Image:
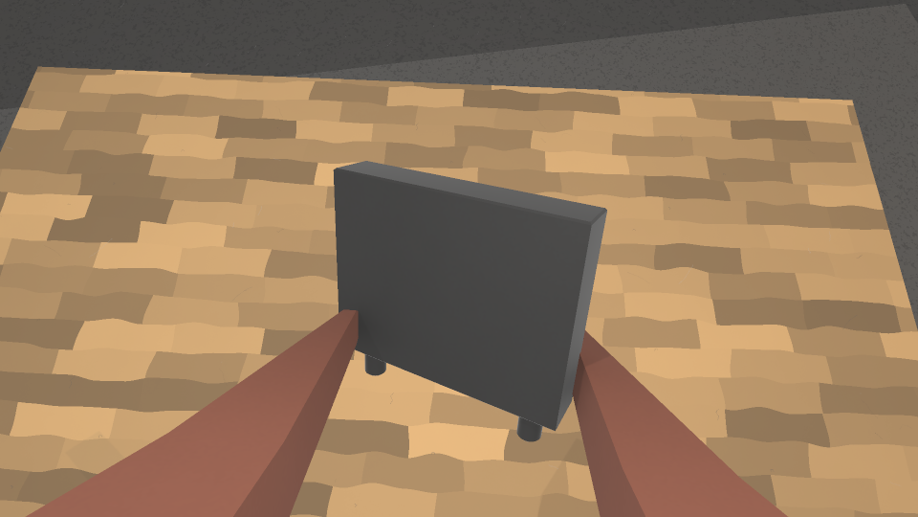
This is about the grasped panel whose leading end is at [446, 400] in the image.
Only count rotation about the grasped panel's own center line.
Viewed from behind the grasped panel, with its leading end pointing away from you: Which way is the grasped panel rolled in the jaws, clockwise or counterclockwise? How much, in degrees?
26.5° clockwise
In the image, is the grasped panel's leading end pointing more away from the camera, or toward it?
Away
